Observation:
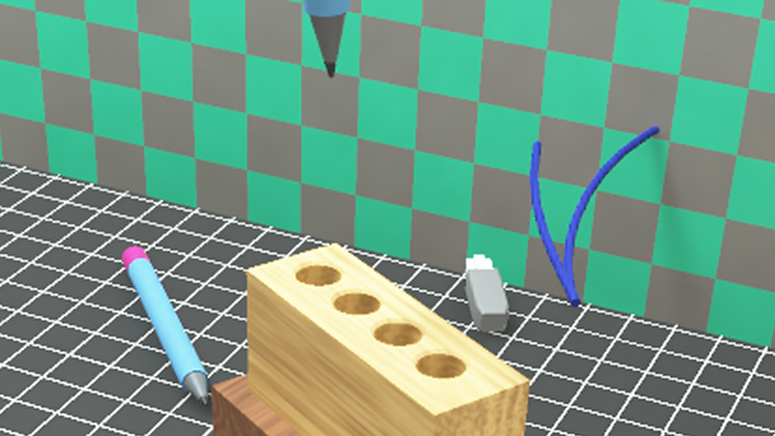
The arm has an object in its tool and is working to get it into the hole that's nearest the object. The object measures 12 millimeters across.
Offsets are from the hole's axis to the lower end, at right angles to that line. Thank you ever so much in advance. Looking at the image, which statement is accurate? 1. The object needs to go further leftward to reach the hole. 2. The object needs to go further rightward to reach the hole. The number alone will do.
1

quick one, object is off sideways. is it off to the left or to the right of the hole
to the right

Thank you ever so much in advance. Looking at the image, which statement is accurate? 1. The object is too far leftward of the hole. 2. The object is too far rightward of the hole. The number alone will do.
2

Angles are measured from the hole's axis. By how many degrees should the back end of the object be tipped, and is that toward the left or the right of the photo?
4.2°, toward the right.

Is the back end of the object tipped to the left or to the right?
left
